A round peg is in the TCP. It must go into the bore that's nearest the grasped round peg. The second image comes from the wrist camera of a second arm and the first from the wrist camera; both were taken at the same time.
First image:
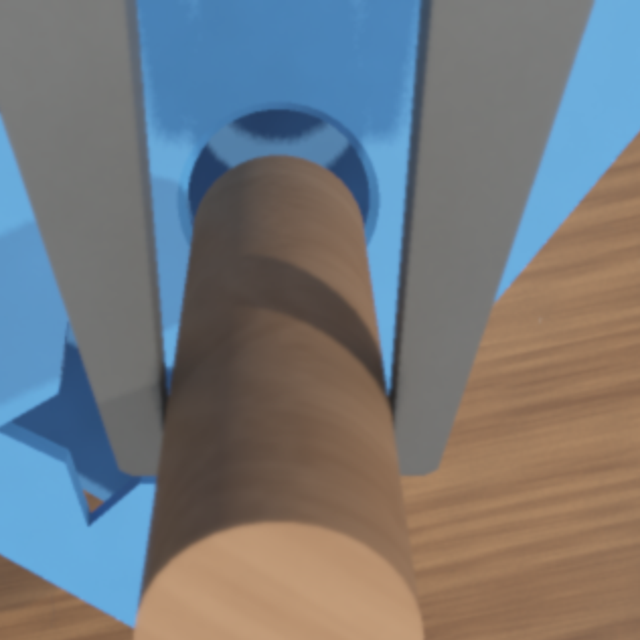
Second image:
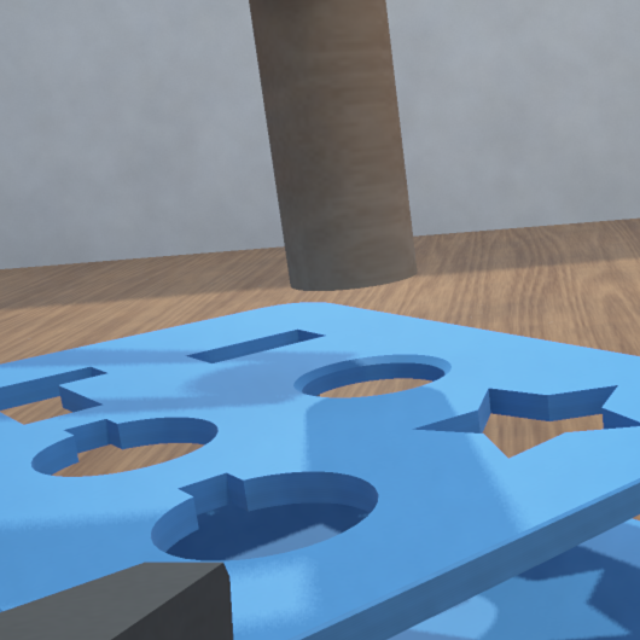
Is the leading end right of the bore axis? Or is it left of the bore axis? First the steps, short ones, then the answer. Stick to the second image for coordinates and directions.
Leading end at (354, 278), bore at (373, 374)
Gap along the axis ≈ 19.6 mm
Pushed straight in, it lands at (366, 374)
Its miss has a component of 6.9 px left
Scale that way ≈ 5.07 px/mm
Offset = 6.9 / 5.07 = 1.4 mm
So: Left
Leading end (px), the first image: (278, 240)
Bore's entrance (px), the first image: (278, 204)
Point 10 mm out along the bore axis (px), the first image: (278, 226)
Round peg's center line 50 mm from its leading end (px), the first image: (278, 394)
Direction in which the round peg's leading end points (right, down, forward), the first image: [0.00, -0.53, 0.85]
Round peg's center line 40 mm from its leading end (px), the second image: (327, 67)
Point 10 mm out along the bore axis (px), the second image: (367, 326)
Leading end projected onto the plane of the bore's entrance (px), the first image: (278, 194)
